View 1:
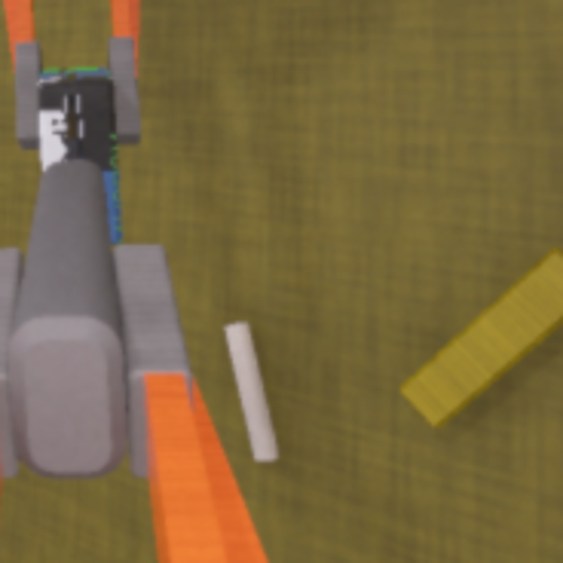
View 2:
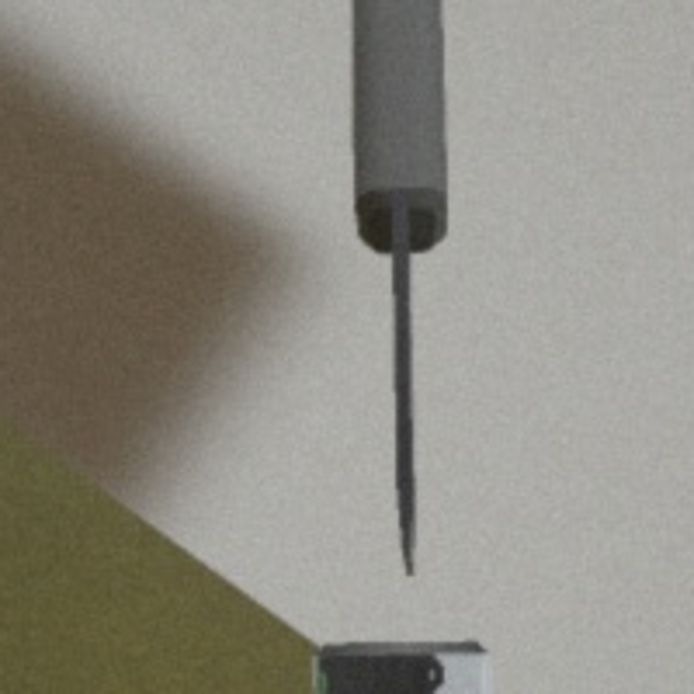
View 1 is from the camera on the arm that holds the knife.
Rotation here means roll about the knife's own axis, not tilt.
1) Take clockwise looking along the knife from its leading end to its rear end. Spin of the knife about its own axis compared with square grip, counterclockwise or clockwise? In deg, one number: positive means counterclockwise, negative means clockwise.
0

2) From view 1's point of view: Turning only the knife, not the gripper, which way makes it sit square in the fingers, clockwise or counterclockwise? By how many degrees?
0 degrees
